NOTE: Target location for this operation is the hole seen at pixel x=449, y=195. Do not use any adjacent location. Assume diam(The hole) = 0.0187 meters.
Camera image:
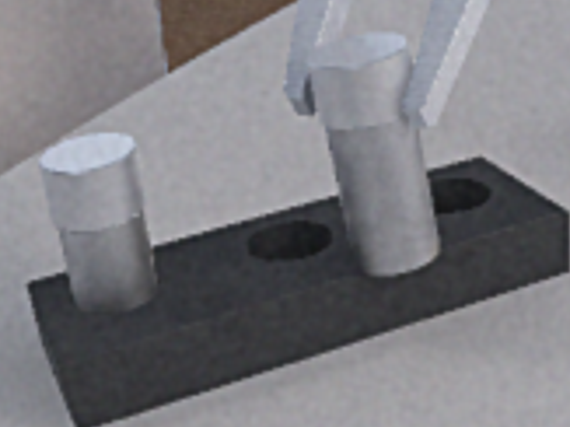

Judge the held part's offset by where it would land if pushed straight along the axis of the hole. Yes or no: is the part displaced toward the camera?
Yes

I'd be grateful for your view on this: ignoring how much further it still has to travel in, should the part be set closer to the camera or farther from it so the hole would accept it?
farther

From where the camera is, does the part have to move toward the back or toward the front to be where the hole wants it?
back

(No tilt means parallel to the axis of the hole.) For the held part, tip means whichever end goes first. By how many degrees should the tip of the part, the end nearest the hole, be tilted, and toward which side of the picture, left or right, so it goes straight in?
5° to the left

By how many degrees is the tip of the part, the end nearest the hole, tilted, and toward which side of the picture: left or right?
5° to the right

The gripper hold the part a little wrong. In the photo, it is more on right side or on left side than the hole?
Left side
